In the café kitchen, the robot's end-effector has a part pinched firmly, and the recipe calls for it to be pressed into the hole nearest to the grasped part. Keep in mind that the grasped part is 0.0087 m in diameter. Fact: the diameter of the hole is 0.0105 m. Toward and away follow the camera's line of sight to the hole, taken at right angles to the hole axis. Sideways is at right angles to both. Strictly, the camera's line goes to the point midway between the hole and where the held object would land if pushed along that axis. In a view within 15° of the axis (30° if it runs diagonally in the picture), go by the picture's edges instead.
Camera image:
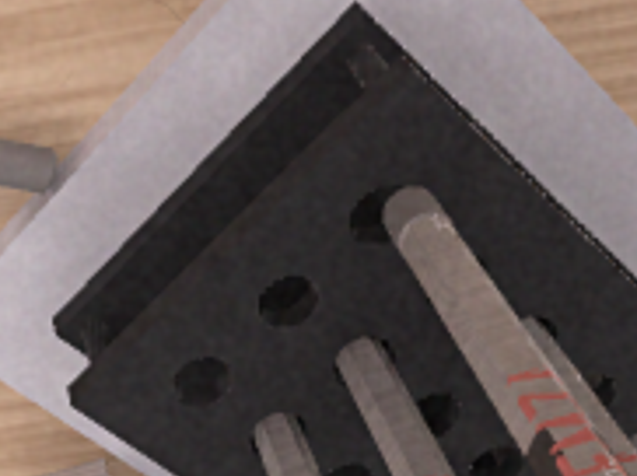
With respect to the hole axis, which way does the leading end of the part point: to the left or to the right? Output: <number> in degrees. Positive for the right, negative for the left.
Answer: 0.6
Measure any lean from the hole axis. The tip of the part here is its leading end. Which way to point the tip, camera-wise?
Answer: Toward the camera.
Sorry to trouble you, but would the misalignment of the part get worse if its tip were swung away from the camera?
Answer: Yes
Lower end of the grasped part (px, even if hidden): [407, 209]
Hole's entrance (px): [382, 216]
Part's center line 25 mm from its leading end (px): [448, 271]
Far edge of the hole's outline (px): [396, 237]
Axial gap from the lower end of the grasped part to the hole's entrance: 1 mm
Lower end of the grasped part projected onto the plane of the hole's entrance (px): [405, 205]
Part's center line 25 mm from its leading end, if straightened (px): [460, 285]
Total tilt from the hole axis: 7.5°
